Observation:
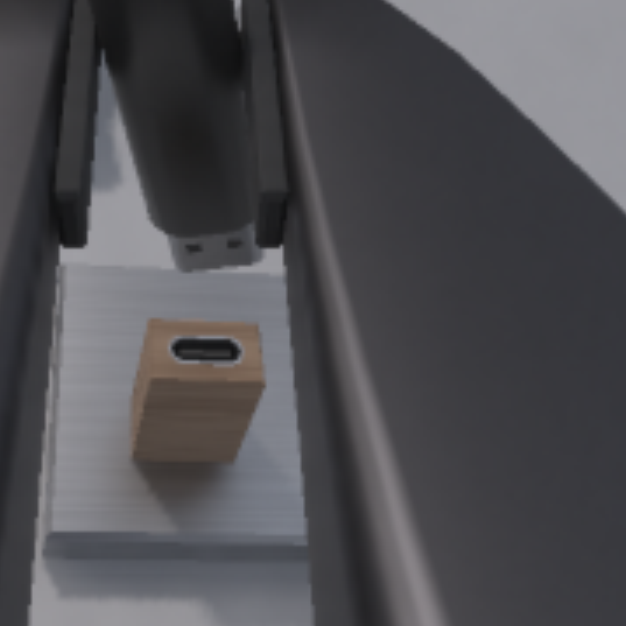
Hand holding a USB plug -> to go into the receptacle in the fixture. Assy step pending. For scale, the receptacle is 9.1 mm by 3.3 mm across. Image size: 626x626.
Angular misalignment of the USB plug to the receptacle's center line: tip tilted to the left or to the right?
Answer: Right
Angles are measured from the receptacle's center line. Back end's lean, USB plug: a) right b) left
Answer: b
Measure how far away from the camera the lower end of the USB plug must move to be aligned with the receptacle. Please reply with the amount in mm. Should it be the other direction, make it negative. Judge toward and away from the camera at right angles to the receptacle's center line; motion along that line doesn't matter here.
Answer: 14
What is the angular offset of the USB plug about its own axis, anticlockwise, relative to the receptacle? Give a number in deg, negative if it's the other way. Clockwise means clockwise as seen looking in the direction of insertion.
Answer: -2
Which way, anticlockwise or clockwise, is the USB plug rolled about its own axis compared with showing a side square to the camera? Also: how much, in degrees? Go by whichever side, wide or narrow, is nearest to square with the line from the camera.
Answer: 8° clockwise
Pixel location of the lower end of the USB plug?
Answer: (219, 259)
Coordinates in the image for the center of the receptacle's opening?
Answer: (206, 350)
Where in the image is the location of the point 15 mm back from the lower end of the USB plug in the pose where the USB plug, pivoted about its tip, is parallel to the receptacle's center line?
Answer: (250, 152)
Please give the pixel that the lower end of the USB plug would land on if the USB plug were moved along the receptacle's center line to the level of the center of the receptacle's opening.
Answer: (165, 448)
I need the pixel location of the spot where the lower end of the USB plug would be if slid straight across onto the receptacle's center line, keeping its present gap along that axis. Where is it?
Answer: (266, 153)
